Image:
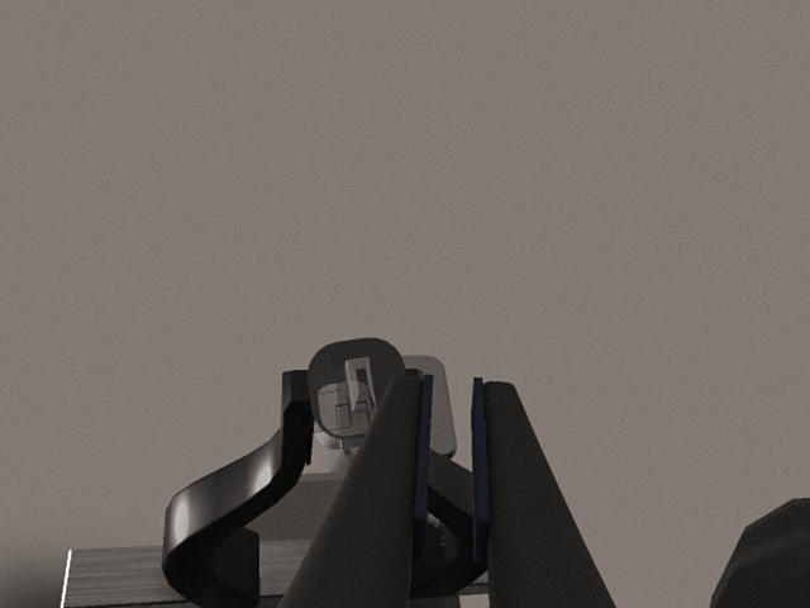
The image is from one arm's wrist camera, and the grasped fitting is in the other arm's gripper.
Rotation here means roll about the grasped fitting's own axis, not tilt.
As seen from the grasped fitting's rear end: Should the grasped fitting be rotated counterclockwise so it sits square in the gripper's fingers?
yes

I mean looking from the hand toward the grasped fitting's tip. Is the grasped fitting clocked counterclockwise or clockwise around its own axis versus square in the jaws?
clockwise

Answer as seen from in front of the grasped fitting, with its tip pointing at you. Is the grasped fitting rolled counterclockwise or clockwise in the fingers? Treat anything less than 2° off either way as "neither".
counterclockwise
